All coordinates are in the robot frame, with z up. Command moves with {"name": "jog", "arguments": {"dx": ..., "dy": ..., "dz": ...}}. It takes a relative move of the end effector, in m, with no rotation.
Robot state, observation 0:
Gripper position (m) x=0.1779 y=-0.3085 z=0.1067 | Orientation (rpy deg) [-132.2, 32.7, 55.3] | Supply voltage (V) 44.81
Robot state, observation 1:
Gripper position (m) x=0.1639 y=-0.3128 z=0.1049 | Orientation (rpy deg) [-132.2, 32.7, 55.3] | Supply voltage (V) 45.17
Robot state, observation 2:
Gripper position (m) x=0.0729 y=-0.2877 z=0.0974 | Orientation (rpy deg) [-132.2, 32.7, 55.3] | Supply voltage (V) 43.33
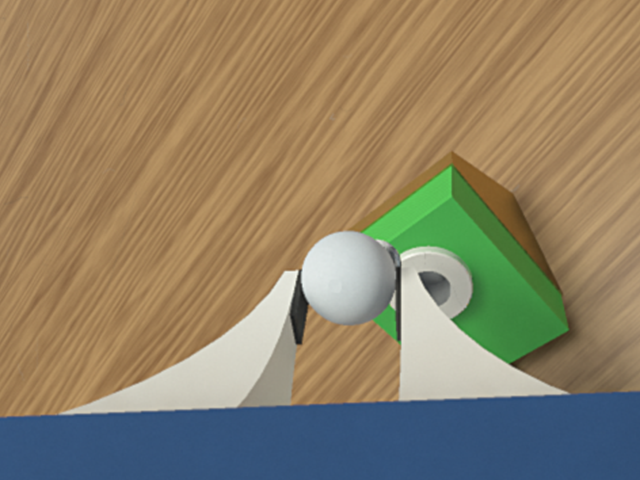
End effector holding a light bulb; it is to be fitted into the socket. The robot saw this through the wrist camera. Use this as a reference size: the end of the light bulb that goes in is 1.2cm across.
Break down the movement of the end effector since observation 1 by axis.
x=-0.0910 y=0.0251 z=-0.0075

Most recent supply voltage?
43.33 V
